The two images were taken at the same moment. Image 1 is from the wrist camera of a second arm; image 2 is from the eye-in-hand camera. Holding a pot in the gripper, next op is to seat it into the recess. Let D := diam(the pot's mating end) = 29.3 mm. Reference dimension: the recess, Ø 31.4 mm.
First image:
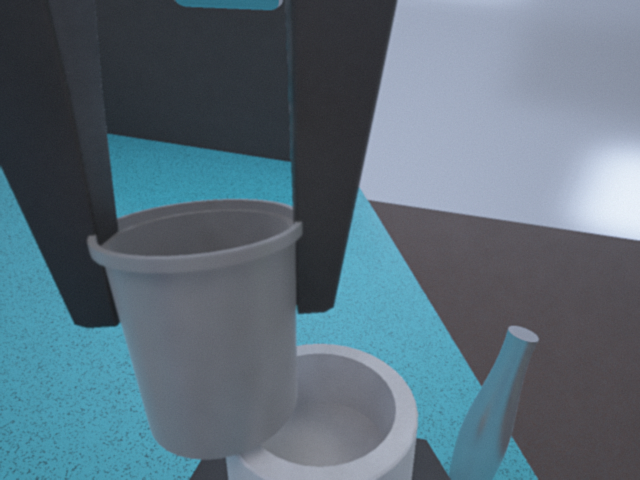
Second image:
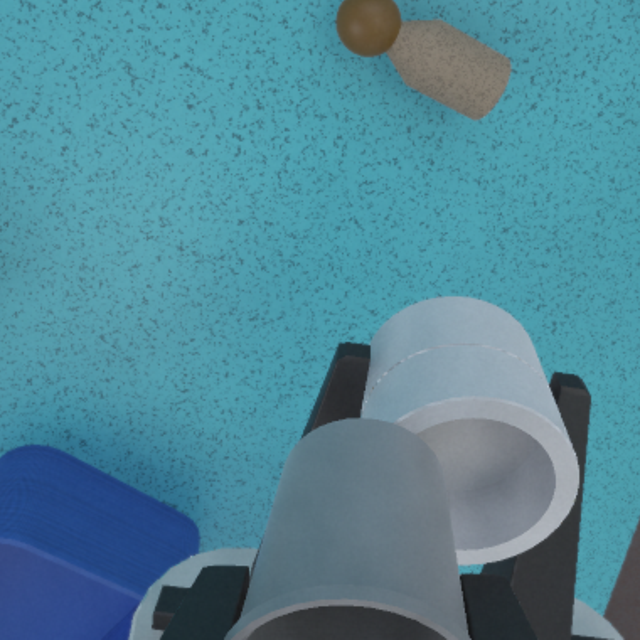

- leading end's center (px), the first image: [225, 398]
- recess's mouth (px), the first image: [320, 400]
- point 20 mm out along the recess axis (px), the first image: [320, 317]
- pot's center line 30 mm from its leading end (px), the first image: [207, 263]
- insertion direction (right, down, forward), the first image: [0.00, 0.94, 0.35]
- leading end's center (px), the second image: [363, 485]
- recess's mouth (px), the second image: [468, 487]
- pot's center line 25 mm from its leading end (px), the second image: [355, 610]
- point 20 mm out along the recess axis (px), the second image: [485, 584]
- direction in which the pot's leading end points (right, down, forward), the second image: [0.04, -0.37, 0.93]
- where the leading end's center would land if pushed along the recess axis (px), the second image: [363, 479]
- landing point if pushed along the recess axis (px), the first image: [226, 404]
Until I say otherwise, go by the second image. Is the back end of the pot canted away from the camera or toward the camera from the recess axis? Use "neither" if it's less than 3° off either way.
neither
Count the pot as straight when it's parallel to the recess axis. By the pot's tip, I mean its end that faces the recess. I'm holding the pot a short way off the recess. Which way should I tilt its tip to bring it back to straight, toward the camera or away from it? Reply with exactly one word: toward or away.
toward
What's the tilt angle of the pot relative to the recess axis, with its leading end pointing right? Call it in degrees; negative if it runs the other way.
1
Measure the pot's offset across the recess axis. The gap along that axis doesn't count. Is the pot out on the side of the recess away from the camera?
No
